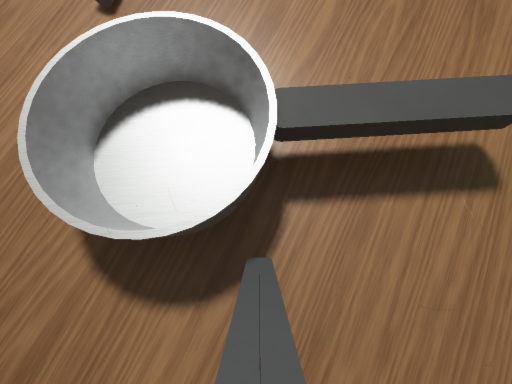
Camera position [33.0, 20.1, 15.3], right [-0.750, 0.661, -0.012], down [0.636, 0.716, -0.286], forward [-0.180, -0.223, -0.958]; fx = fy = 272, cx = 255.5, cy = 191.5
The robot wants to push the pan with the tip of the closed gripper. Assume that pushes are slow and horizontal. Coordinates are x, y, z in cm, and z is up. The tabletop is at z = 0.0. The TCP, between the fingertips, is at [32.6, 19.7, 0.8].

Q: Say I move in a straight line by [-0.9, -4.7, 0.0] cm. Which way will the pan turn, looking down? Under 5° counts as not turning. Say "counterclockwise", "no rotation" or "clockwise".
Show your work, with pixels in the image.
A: The push goes from [259, 260] to [215, 185].
In the image, it goes mostly up.
The center of mass is at [187, 137]. Projected to the push's height, it's at [191, 144].
The push's line passes through the center of mass.
Pushing up, through the center of mass, slides it with almost no turn.
Answer: no rotation

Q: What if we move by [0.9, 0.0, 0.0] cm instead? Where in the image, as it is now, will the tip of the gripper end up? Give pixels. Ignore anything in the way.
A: [246, 273]

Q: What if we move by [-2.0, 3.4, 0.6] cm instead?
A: [337, 287]

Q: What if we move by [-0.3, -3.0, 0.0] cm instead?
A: [226, 213]
